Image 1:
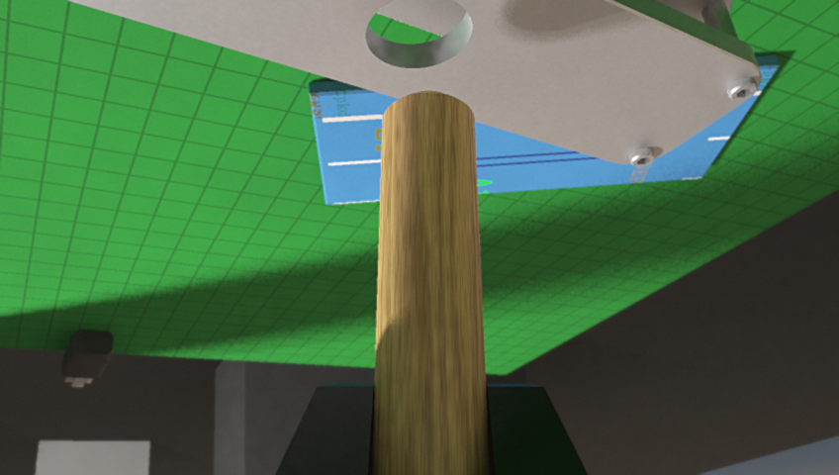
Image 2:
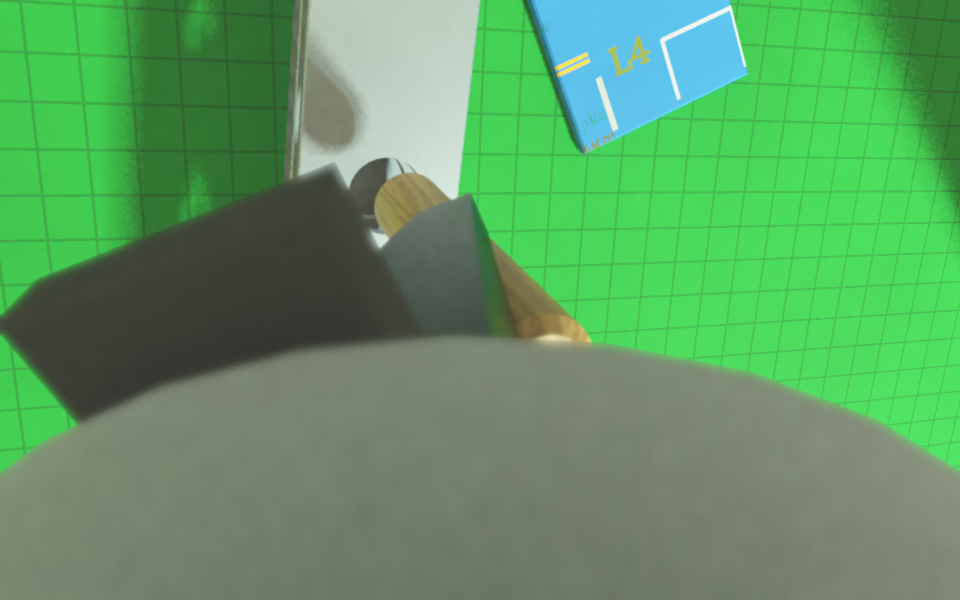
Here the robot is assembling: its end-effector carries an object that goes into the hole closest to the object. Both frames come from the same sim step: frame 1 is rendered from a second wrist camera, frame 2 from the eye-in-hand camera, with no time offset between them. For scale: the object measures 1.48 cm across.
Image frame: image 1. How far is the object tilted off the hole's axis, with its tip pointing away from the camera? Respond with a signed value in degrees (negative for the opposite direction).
2

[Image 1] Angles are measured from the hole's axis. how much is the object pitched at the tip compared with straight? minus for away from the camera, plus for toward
-2°

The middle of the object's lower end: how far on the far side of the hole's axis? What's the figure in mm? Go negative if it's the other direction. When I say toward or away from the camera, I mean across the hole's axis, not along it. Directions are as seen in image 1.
1.7

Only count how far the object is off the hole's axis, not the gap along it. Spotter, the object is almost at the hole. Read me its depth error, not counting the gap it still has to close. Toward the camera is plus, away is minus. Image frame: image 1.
-1.7 mm

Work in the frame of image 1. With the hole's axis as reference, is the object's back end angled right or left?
left

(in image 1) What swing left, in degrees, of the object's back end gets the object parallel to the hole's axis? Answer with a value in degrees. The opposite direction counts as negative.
-6

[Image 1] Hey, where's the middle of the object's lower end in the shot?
[428, 112]

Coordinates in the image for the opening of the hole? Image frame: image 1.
[419, 33]

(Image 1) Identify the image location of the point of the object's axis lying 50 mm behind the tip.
[430, 419]

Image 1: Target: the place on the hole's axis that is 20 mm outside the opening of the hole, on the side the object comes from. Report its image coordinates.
[431, 132]

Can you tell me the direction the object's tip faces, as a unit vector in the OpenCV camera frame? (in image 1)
[0.00, -0.88, 0.48]

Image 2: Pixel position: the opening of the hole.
[386, 196]

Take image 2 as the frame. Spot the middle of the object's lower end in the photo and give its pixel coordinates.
[406, 204]

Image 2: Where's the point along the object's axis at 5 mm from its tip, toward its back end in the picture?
[411, 210]

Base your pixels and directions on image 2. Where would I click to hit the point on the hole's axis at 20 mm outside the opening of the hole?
[404, 211]

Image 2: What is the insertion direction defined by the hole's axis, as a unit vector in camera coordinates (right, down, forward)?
[-0.30, -0.28, 0.91]

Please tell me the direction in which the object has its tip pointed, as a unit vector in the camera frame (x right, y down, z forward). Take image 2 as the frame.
[-0.31, -0.38, 0.87]

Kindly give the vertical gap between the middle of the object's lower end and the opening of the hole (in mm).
15.0 mm

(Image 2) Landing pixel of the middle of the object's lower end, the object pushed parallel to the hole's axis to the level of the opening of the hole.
[393, 193]

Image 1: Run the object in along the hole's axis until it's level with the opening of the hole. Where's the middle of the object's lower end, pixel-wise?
[419, 40]
